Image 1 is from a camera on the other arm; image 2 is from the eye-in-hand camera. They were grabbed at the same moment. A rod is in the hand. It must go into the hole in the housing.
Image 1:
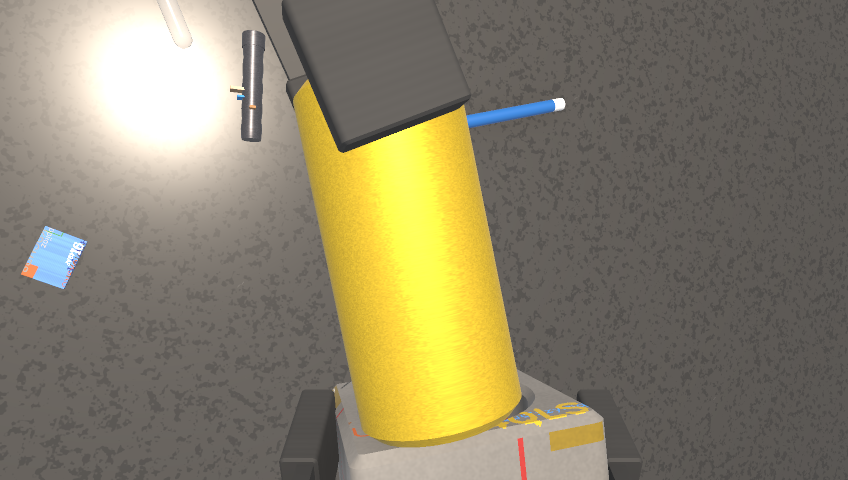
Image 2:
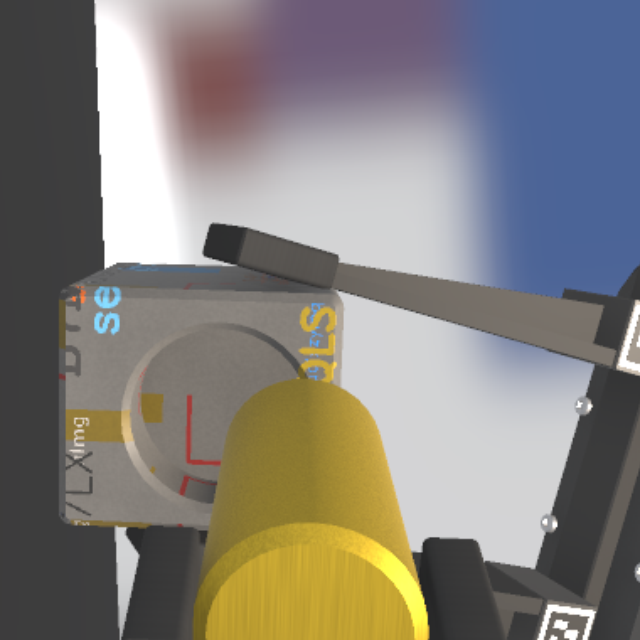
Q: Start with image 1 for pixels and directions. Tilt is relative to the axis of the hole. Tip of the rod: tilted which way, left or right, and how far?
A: 5.6° to the right
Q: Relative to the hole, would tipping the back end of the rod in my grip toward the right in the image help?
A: Yes
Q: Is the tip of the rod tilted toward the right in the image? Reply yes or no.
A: yes
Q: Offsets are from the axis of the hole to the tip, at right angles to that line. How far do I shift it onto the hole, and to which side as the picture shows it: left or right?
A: 0.8 mm to the right
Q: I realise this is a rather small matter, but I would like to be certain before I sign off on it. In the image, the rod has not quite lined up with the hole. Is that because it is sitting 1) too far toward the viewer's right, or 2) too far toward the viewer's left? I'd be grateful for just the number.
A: 2
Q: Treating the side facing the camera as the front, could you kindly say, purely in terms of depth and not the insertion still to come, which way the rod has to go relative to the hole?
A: Toward the back
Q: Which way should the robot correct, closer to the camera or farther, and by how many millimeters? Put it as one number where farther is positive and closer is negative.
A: +17.6 mm
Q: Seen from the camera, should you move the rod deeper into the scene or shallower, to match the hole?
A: Deeper
